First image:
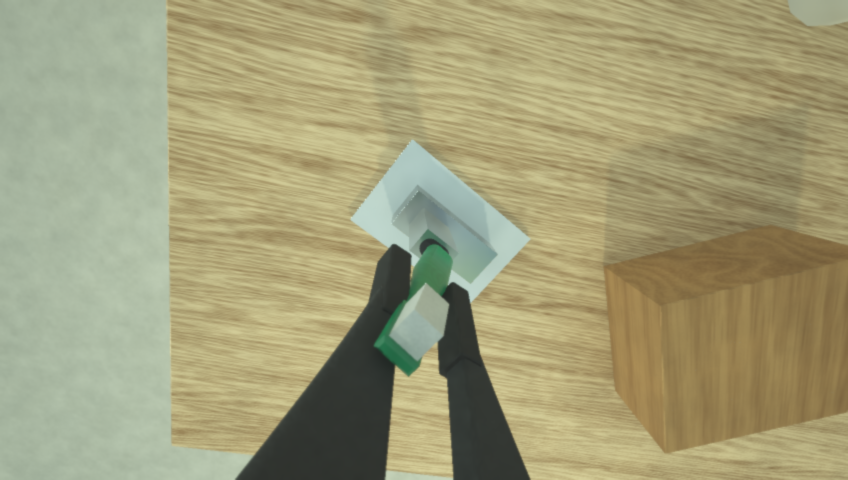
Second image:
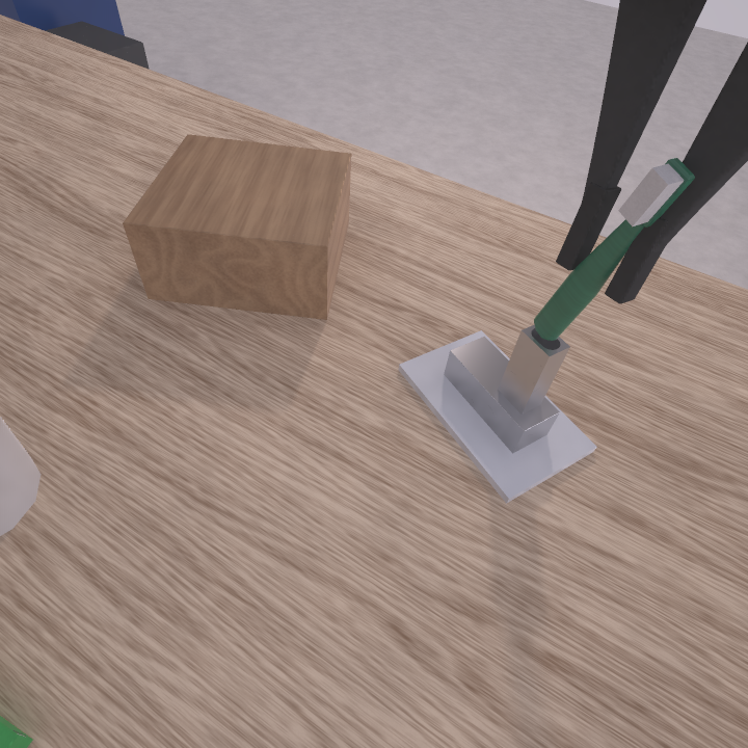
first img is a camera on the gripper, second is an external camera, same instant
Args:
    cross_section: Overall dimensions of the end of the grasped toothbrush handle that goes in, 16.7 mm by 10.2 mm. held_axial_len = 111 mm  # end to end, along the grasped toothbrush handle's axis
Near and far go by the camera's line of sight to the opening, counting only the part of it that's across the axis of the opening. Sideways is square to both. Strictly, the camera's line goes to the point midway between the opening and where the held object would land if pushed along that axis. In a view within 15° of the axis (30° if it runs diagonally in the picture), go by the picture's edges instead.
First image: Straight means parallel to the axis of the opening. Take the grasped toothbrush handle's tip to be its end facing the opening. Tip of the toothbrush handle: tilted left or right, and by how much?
Right by 8°
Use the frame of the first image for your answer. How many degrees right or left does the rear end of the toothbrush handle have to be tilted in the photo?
8° right.
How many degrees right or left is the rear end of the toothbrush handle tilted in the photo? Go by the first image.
8° left.
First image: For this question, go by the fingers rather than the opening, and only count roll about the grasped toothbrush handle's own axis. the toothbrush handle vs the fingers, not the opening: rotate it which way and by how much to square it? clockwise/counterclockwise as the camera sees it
counterclockwise, 5°
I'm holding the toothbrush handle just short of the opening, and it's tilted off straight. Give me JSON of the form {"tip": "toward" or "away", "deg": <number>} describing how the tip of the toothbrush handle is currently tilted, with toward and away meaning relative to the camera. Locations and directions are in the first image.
{"tip": "away", "deg": 11}
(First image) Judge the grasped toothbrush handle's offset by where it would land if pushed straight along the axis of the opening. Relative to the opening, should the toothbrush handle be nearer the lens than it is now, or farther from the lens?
Nearer
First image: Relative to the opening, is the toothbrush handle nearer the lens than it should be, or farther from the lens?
Farther
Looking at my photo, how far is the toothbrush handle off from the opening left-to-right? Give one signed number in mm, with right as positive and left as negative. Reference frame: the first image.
+2.3 mm
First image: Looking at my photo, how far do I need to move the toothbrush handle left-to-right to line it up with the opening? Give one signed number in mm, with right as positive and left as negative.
-2.3 mm
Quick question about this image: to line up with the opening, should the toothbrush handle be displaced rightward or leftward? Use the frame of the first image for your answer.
It should be displaced leftward.
